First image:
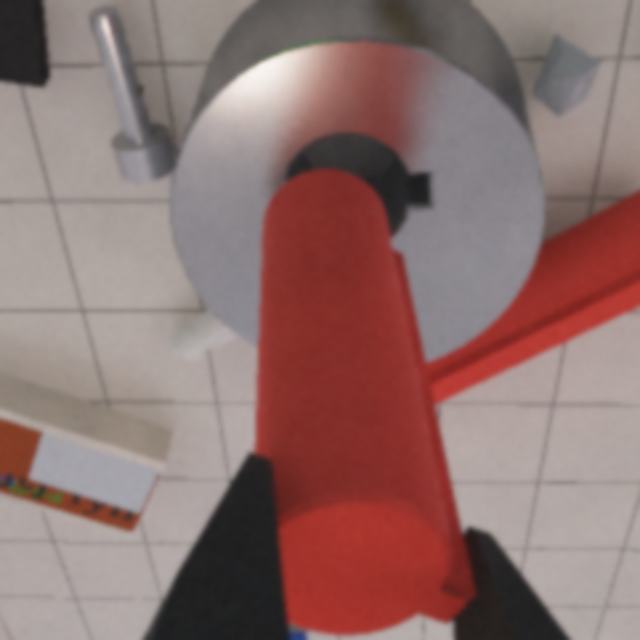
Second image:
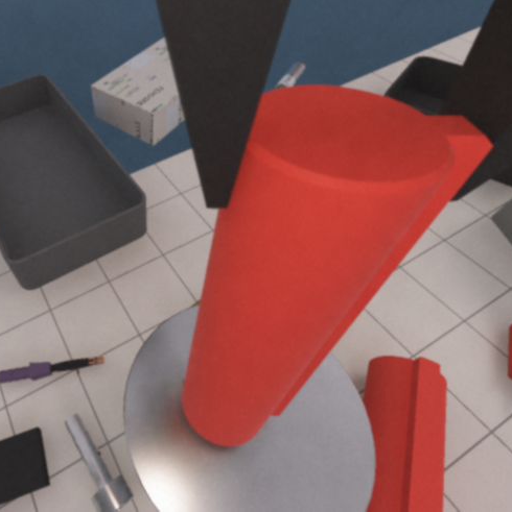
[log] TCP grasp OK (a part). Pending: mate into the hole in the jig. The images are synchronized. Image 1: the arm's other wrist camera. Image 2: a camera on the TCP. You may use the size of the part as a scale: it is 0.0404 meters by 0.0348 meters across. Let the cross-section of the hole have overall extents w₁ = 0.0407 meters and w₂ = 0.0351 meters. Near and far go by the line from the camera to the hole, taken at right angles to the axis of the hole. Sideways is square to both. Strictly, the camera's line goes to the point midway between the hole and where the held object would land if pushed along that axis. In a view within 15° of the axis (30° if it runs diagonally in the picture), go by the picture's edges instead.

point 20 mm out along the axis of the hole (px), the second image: [229, 376]
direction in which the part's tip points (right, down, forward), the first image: [-0.04, -0.65, 0.76]
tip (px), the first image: [324, 228]
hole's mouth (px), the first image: [347, 195]
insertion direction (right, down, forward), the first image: [0.04, -0.73, 0.69]

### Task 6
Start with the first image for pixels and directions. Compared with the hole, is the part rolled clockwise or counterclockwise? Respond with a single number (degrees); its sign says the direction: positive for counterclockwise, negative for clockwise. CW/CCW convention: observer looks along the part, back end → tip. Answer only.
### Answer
-35
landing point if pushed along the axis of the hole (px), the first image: [326, 212]
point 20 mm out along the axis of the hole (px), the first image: [344, 233]

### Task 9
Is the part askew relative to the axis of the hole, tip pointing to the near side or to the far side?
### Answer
far side

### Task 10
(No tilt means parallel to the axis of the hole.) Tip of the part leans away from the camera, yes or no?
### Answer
Yes
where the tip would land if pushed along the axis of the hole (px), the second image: [219, 406]

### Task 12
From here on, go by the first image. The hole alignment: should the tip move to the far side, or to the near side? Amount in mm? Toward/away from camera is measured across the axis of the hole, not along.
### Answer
6 mm to the near side

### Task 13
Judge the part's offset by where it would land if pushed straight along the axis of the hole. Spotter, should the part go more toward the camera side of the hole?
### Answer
Yes

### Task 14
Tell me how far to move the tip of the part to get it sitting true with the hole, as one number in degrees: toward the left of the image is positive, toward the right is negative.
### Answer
-4°

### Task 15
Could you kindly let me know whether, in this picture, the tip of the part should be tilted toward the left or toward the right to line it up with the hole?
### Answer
The tip should be tilted toward the right.
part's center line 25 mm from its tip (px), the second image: [231, 378]
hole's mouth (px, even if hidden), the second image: [222, 388]
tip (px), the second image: [221, 402]
